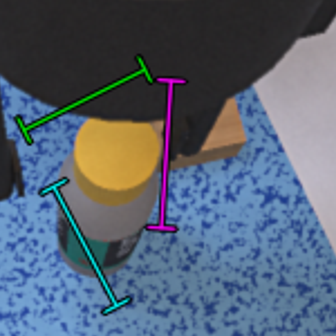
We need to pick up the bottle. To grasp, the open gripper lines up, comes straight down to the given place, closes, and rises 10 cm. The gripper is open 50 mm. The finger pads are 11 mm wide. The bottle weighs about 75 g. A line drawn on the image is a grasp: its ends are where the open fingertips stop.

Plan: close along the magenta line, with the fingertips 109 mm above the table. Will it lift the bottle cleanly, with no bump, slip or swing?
No.
